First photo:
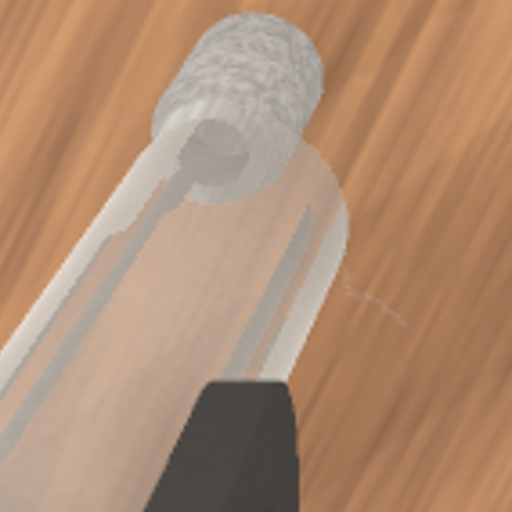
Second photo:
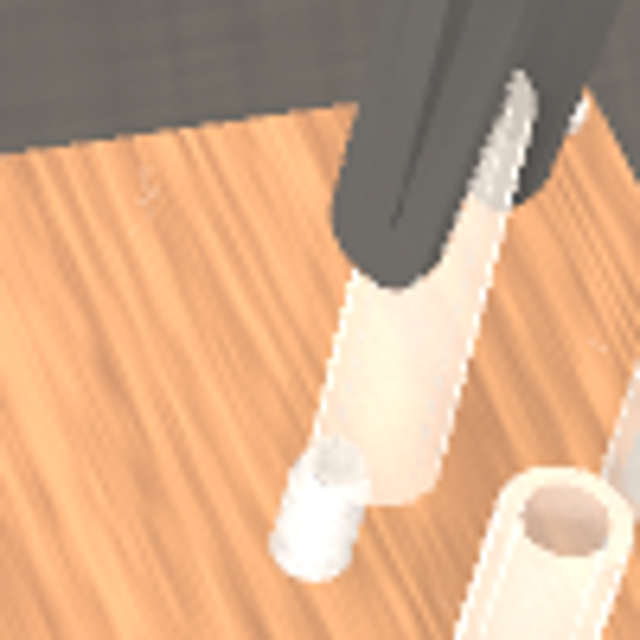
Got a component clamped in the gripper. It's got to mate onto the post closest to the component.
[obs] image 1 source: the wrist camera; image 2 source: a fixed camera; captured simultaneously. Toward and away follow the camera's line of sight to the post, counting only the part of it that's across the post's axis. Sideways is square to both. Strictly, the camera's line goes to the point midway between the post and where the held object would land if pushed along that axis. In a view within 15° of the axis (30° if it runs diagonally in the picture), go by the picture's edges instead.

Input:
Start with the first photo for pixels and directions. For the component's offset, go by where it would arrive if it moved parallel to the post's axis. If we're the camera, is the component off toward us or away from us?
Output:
away from us
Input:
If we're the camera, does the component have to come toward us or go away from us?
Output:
toward us
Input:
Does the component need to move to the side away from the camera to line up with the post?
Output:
No
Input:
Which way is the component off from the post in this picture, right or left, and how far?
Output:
Right, 3 mm
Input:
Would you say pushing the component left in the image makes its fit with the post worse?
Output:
No
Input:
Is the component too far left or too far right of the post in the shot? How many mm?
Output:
Right, 3 mm
